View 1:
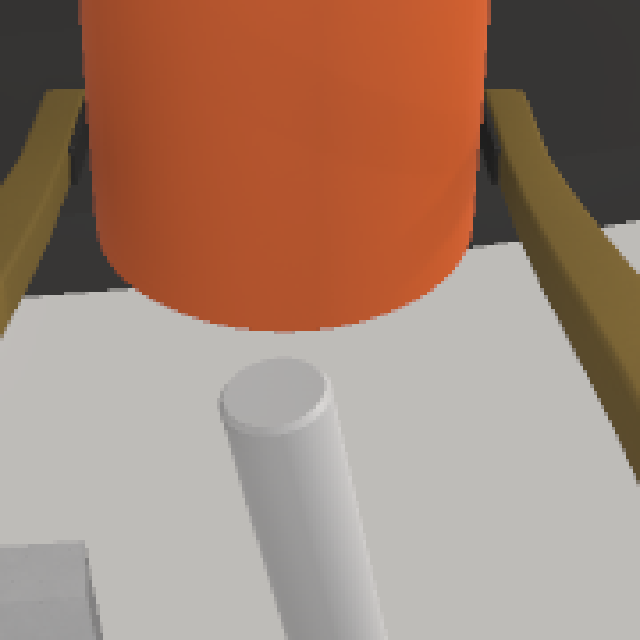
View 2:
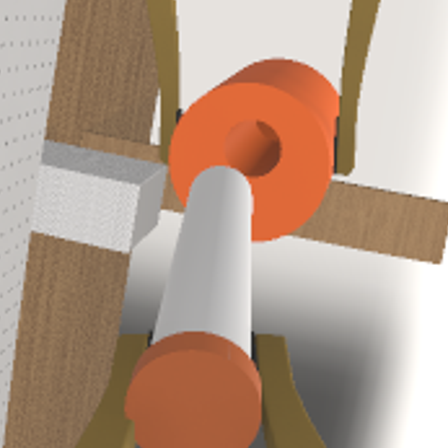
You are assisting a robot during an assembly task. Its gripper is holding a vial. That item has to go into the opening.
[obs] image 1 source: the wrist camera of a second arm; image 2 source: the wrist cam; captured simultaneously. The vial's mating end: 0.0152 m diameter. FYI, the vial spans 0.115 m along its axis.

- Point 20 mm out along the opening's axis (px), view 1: [293, 361]
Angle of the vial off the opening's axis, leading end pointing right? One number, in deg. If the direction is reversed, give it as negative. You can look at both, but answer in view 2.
-10
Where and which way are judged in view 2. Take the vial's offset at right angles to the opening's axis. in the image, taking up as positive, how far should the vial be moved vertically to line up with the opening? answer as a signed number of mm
+6 mm
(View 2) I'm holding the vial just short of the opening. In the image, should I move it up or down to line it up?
up
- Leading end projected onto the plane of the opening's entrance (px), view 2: [243, 168]
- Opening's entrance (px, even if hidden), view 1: [293, 234]
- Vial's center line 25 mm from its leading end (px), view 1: [304, 513]
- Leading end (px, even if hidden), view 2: [220, 195]
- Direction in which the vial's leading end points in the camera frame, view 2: [0.04, -0.14, 0.99]
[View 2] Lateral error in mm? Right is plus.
-3 mm
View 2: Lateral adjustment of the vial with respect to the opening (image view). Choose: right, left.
Right
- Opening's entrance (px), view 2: [252, 148]
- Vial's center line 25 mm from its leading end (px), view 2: [217, 223]
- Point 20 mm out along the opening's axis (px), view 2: [239, 164]
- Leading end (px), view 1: [273, 391]
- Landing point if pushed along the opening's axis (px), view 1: [272, 207]
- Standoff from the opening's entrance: 30 mm
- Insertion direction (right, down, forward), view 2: [0.21, -0.13, 0.97]
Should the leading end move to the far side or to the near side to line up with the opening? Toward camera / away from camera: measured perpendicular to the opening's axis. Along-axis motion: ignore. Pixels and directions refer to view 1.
Near side
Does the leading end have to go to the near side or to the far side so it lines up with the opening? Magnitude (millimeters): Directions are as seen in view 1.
6 mm to the near side
